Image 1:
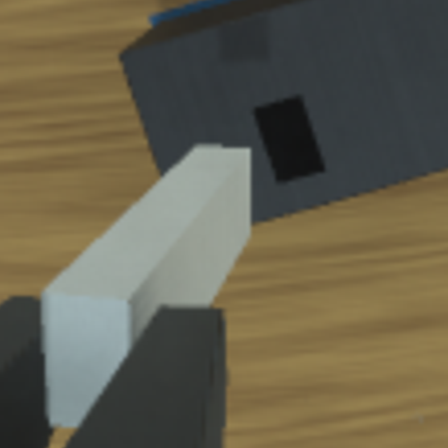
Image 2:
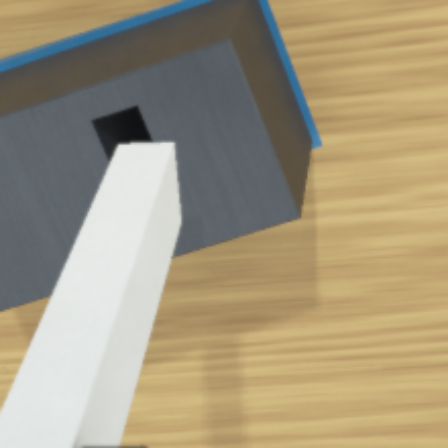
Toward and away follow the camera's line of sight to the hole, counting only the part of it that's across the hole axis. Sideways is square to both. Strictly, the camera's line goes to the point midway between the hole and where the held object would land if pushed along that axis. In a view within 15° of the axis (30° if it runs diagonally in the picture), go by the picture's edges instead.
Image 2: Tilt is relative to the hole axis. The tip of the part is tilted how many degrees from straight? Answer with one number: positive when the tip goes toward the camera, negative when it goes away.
+3°

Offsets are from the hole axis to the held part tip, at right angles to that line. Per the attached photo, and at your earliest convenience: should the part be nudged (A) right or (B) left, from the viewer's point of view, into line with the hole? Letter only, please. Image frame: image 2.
B

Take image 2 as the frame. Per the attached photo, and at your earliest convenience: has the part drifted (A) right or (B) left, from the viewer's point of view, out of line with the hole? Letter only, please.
A

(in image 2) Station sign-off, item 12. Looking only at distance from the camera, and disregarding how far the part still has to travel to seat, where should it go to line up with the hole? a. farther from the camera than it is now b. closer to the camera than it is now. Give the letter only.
a

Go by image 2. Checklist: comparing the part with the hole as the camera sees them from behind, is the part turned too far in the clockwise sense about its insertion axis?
Yes

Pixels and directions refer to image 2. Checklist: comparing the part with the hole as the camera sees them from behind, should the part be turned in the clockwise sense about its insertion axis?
No

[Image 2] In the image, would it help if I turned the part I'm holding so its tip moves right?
Yes

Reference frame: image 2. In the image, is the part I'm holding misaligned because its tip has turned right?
No

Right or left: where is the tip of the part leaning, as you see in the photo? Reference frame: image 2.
left
